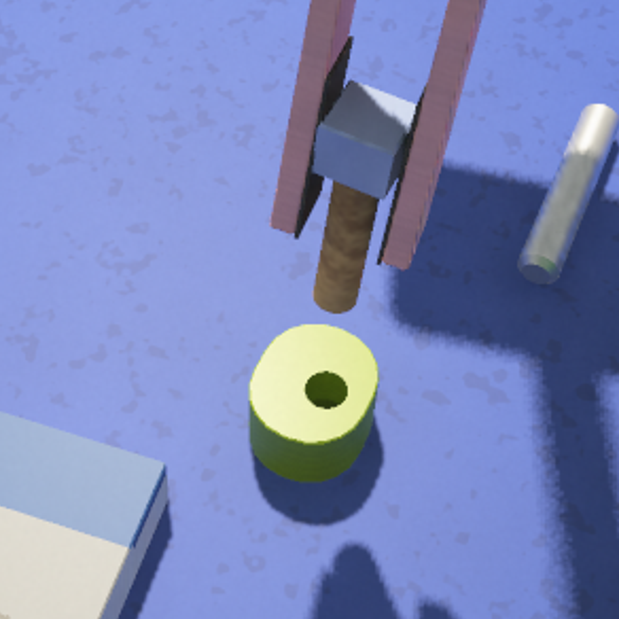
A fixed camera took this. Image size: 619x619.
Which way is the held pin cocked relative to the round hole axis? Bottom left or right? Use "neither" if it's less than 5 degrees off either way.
neither

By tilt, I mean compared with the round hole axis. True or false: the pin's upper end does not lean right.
false

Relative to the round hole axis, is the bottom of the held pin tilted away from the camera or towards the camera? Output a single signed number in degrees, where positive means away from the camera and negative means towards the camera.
-5

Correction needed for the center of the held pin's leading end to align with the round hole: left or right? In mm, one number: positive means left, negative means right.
0.0

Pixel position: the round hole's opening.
(326, 389)

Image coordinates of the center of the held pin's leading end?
(334, 299)

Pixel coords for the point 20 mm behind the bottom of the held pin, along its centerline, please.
(348, 230)

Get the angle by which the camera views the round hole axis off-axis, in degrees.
31

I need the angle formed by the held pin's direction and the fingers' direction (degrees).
8

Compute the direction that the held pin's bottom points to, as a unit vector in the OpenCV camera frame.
[-0.10, 0.68, 0.72]

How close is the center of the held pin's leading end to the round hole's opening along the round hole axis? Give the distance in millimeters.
33.8 mm

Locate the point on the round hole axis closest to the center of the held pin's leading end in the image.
(334, 298)

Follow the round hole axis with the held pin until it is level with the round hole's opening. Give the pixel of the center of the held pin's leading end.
(326, 390)
